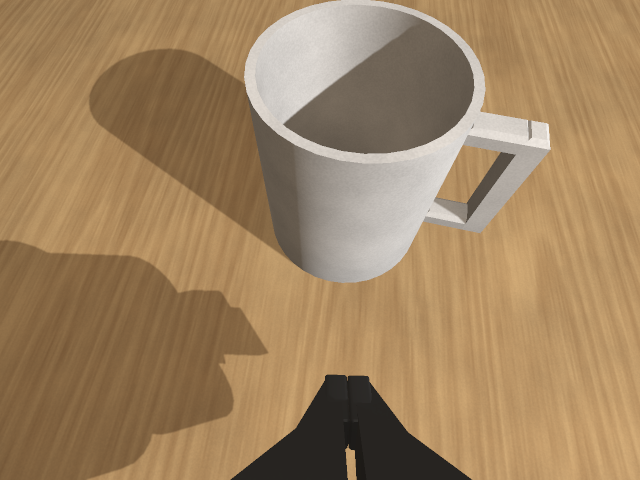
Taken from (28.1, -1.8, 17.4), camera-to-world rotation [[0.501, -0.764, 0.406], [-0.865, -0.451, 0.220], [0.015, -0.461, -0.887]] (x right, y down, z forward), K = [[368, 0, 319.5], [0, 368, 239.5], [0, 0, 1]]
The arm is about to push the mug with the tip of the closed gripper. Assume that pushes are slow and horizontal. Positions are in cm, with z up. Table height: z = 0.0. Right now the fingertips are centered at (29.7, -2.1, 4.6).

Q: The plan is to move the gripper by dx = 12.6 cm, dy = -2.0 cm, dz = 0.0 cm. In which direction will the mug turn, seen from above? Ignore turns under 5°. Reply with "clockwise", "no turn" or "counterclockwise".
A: counterclockwise

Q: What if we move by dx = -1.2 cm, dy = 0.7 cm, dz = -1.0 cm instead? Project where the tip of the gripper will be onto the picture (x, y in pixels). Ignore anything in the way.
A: (310, 413)

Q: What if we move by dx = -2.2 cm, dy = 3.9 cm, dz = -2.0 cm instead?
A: (220, 392)

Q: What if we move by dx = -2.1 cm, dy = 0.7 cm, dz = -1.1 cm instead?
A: (294, 438)

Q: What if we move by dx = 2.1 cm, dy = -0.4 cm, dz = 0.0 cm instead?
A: (385, 338)
